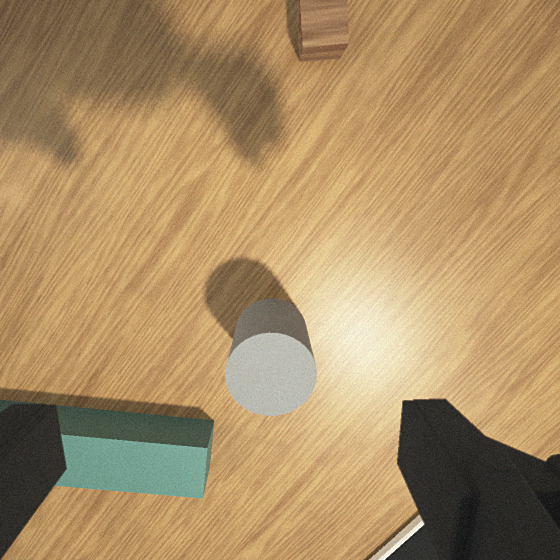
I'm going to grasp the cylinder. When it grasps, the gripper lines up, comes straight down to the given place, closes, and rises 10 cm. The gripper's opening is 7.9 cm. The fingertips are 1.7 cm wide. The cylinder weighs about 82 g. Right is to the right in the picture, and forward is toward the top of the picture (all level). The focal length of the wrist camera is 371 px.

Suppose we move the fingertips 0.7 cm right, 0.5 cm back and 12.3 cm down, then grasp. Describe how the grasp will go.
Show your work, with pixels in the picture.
Open fingertips: (197, 300) and (338, 299)
Their height above the table: 2.4 cm
Way in: clear.
The fingers overlap it by 3.2 cm from their tips.
They meet a corner or a slope.
That's too steep for friction to hold.
Answer: It slips out as the fingers close.
